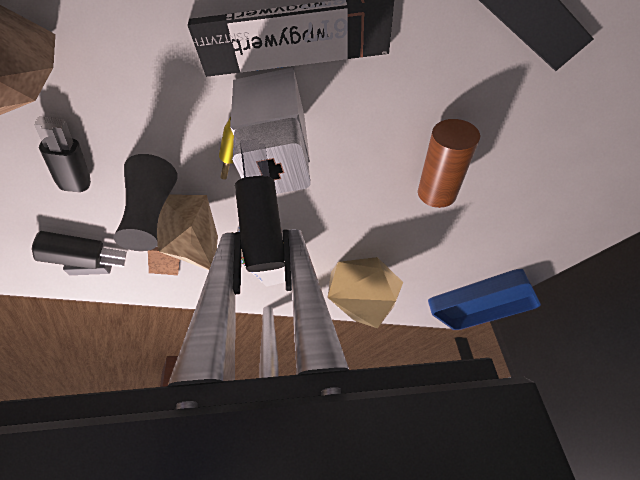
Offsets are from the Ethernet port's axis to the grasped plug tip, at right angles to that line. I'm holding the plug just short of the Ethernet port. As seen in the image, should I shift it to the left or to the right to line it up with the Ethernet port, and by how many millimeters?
To the right, 7 mm
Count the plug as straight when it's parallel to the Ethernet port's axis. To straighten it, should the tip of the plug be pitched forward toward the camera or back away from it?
The tip should be pitched back away from the camera.
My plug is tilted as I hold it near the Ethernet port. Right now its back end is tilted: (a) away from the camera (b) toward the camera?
a
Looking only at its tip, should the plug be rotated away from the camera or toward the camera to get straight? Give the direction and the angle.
Away from the camera, 20°
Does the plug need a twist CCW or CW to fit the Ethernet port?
It needs a 12° twist CCW.
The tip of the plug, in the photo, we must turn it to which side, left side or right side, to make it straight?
right
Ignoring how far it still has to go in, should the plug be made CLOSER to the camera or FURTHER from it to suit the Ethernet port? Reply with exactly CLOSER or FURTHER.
FURTHER
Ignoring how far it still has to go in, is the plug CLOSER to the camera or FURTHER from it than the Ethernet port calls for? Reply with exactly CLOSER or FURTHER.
CLOSER
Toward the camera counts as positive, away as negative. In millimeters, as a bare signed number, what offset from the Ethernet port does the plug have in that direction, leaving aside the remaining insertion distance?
20
